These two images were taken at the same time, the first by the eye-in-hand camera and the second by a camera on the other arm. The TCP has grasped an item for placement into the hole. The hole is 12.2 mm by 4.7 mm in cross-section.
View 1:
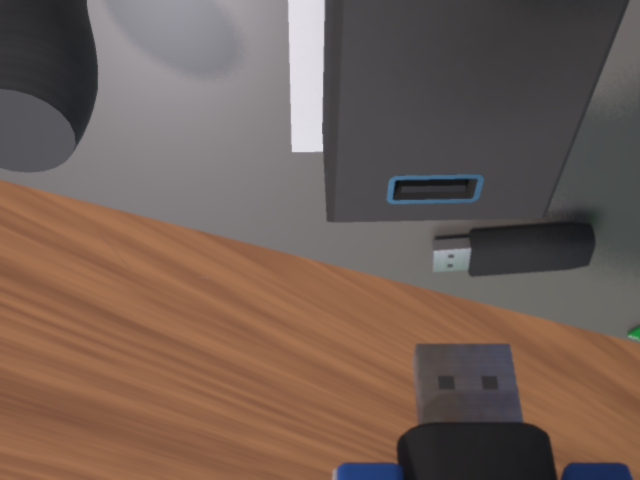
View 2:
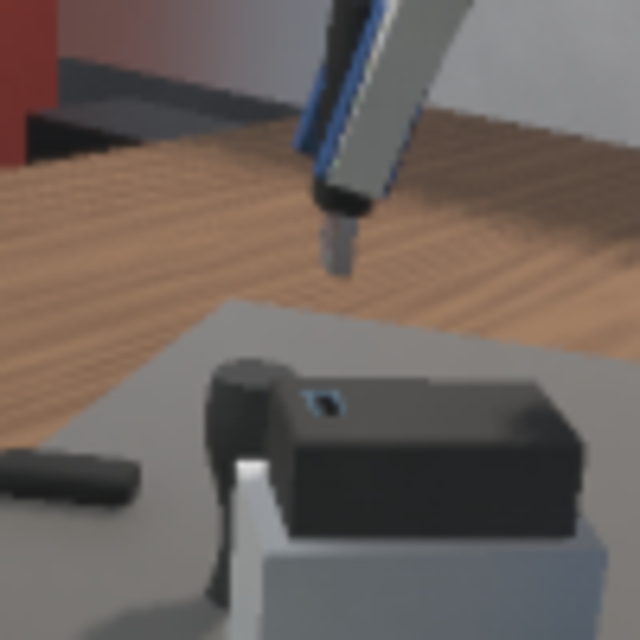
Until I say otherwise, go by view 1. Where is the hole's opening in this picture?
[434, 189]
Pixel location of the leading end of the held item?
[460, 351]
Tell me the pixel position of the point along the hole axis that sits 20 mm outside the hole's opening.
[452, 304]
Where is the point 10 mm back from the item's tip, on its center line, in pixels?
[469, 423]
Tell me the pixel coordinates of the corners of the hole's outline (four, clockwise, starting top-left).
[395, 179], [478, 178], [472, 198], [392, 200]
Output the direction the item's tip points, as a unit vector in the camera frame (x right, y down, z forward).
[0.00, -0.78, 0.62]
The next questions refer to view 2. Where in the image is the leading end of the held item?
[335, 269]
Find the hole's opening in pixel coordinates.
[325, 403]
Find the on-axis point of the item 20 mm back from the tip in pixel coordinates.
[346, 164]
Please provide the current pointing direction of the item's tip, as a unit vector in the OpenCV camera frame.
[-0.11, 0.94, 0.33]
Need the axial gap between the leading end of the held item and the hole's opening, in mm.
27.1
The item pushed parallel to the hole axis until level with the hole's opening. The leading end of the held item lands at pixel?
[325, 403]
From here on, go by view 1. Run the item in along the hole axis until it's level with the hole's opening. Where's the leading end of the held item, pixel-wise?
[434, 189]
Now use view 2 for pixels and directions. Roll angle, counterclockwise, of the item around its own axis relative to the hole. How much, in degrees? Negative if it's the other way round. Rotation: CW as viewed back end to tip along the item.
1
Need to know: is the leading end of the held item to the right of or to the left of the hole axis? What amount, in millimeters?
0.0 mm
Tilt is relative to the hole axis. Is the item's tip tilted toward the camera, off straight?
Yes.
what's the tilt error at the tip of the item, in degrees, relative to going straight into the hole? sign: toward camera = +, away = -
+2°
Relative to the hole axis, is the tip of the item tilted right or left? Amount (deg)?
2° left
